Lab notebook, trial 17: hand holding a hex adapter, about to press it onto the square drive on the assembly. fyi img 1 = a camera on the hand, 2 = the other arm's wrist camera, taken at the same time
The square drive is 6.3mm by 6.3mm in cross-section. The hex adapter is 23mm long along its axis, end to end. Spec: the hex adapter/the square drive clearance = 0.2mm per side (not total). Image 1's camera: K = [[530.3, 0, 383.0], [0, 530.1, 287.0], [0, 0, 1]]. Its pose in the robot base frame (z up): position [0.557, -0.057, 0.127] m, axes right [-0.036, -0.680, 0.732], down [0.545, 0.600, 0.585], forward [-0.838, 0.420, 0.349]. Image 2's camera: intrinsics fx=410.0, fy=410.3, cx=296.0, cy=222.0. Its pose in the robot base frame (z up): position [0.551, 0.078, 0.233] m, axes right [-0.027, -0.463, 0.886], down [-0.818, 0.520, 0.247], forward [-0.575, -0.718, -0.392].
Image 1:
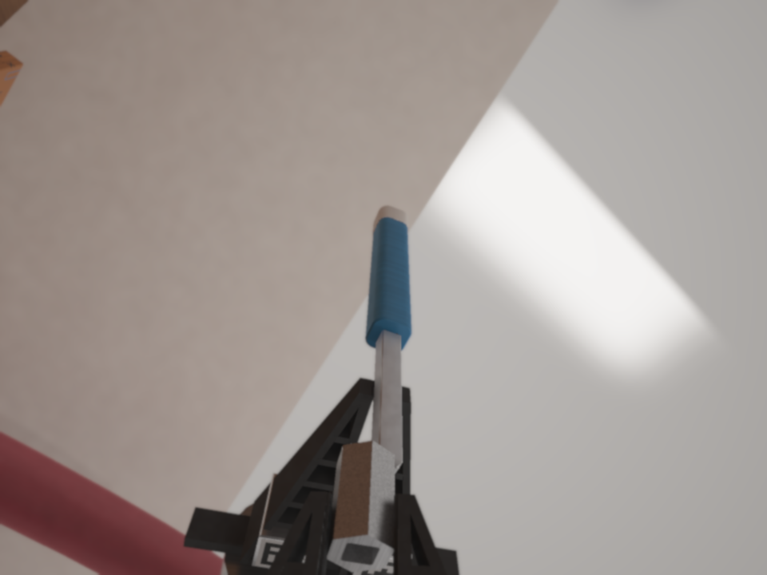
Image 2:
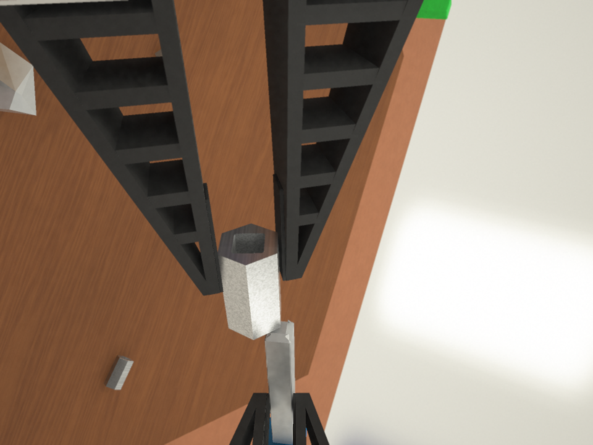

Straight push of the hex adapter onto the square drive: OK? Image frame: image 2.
Not yet. Roll the hex adapter 8° clockwise, as seen from its tail end. Shift the hex adapter 5 mm right and 4 mm closer to the camera. Then push it straight on.
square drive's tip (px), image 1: (386, 470)
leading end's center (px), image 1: (365, 458)
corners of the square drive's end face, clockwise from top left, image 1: (380, 461), (400, 467), (391, 479), (372, 474)
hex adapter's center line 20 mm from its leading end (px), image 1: (360, 539)
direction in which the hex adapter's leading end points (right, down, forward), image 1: [0.02, -0.56, 0.83]
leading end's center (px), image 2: (255, 317)
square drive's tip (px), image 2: (279, 327)
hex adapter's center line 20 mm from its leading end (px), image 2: (249, 254)
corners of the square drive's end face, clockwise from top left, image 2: (270, 318), (291, 320), (288, 337), (266, 335)
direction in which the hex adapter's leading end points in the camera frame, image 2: [0.01, 0.81, 0.58]
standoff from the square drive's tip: 0 mm
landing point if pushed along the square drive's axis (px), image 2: (255, 317)
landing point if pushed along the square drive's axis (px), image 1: (365, 458)
